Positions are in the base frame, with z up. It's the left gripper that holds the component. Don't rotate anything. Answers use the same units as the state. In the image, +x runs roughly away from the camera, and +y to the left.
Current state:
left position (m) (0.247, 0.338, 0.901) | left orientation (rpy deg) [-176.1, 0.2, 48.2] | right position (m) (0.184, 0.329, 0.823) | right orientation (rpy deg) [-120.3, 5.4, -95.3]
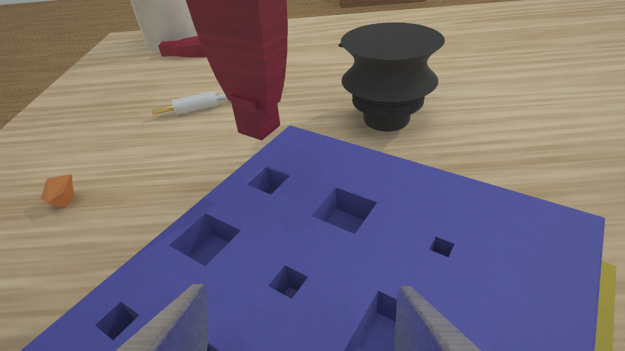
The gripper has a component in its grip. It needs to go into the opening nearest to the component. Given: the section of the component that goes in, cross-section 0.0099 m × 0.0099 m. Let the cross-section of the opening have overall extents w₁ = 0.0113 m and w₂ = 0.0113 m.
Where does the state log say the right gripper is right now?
(0.184, 0.329, 0.823)
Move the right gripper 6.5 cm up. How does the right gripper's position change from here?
(0.000, 0.000, 0.065)
